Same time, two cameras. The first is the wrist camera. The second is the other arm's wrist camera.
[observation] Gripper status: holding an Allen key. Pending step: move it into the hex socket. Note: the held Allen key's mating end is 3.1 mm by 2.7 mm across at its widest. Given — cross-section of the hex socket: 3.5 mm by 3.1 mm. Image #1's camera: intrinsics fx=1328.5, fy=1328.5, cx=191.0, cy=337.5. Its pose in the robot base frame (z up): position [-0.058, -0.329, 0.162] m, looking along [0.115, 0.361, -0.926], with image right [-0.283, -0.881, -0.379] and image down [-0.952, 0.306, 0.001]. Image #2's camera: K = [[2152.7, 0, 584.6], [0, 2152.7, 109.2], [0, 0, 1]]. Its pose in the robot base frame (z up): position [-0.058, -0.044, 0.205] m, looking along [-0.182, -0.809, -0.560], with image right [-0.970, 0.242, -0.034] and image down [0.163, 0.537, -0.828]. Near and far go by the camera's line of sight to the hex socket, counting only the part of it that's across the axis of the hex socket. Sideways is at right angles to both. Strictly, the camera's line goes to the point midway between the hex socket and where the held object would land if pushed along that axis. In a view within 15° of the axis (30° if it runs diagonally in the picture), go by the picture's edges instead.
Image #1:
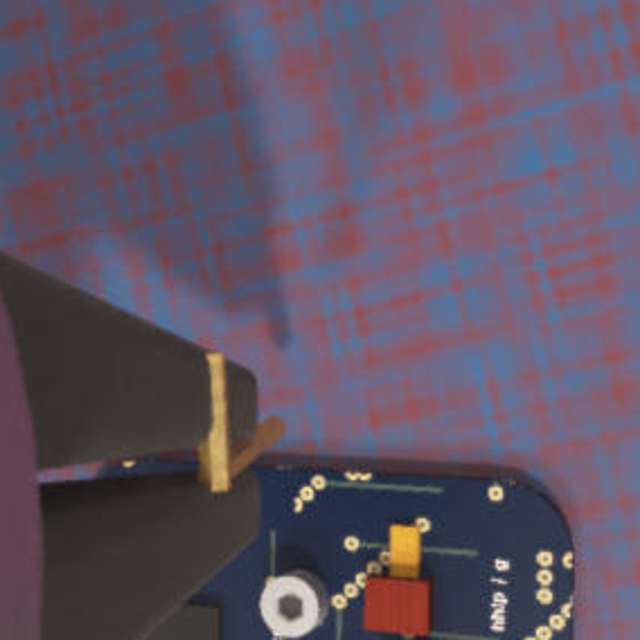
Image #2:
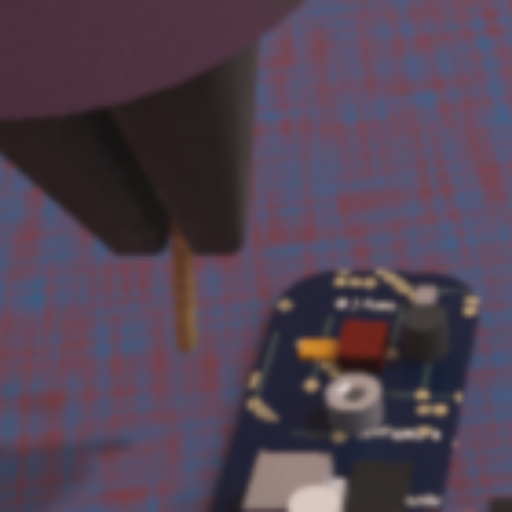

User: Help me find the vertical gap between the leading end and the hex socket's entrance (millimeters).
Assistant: 7.1 mm
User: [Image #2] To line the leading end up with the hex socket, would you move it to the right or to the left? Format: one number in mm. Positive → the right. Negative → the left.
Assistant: +21.5
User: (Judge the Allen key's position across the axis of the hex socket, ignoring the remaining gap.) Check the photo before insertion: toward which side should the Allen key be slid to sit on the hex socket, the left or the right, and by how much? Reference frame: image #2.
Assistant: The right, 21.5 mm
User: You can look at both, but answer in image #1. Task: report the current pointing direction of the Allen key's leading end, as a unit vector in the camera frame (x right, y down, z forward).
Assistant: [0.24, -0.07, 0.97]
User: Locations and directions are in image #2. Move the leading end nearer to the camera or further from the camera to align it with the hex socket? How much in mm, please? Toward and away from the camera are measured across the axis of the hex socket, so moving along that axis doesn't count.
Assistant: nearer, 6.8 mm
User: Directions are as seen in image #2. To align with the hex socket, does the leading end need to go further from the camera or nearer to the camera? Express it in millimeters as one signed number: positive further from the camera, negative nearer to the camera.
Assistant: -6.8
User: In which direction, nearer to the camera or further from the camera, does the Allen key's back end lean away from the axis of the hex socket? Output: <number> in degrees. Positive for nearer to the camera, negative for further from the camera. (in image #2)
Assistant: -7.1
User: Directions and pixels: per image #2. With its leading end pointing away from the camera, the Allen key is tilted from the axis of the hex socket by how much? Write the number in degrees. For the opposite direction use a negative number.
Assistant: -7.1
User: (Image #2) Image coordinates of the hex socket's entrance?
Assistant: (353, 392)
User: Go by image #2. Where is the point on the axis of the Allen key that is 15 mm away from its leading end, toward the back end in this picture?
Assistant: (182, 252)
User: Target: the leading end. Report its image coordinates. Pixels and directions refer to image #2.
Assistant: (186, 347)
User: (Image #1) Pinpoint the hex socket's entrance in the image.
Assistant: (289, 606)
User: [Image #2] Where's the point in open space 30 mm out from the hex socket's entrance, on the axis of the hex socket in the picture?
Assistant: (331, 218)
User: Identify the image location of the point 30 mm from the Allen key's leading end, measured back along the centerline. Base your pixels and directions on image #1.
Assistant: (219, 468)
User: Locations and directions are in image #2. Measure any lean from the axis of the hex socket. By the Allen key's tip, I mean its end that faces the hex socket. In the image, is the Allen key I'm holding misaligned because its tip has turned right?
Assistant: No
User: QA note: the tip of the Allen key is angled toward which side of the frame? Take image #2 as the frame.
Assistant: Left
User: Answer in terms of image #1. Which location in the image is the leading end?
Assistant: (274, 426)
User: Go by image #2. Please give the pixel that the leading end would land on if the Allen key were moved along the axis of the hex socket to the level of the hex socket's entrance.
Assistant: (193, 386)
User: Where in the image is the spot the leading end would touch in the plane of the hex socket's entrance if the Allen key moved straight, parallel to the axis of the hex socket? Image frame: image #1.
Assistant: (292, 423)
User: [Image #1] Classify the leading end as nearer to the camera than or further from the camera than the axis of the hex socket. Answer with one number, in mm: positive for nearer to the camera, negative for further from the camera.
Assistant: +9.4
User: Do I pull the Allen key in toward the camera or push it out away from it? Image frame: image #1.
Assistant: Push it out away from the camera, 9.4 mm.
